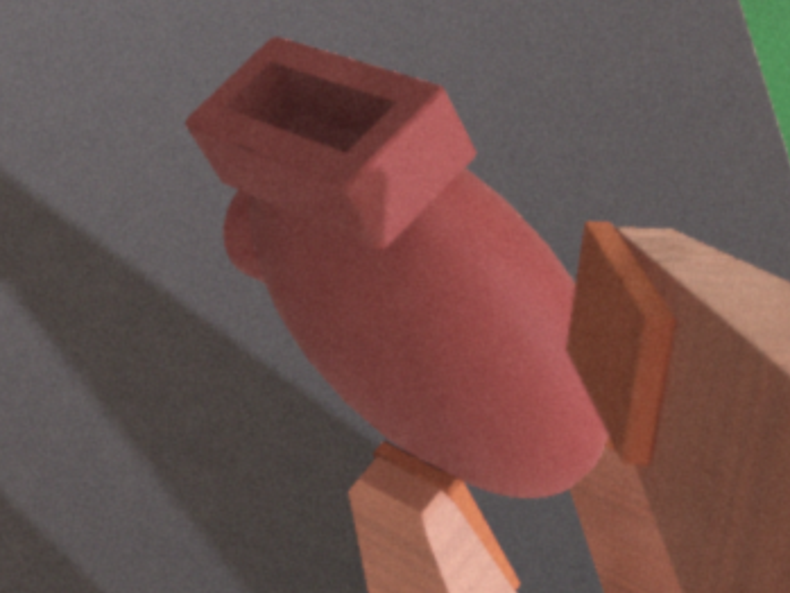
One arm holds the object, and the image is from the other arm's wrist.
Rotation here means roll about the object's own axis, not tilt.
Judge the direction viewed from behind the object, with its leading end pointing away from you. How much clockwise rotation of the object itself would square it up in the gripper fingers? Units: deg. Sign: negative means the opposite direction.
3
